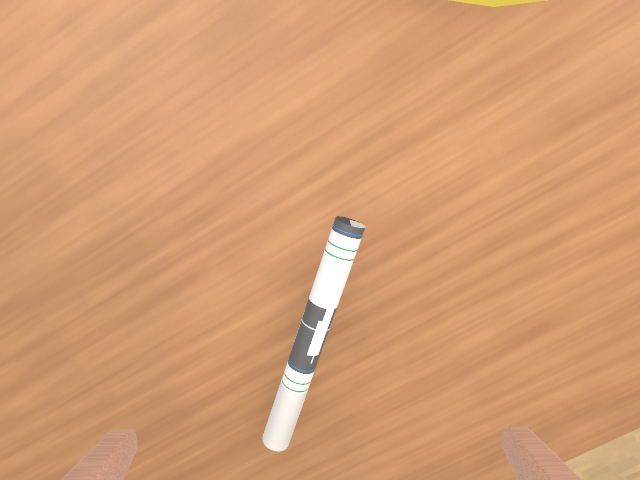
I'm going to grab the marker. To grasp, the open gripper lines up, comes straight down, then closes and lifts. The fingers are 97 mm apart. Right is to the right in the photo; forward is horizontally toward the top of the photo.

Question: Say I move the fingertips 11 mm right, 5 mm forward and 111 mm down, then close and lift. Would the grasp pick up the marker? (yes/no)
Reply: no

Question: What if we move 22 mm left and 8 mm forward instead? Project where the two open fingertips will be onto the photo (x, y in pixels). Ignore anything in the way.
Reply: (47, 413) and (421, 411)

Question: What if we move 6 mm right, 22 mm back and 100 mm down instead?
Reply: (234, 330) and (428, 329)

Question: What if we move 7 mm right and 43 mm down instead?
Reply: (203, 352) and (473, 351)

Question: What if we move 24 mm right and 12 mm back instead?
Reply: (231, 473) and (586, 471)

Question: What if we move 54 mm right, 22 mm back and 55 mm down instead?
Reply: (332, 384) and (573, 383)

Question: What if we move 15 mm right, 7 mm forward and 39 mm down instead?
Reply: (223, 341) and (502, 339)

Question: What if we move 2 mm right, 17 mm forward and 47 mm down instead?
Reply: (190, 303) and (460, 302)
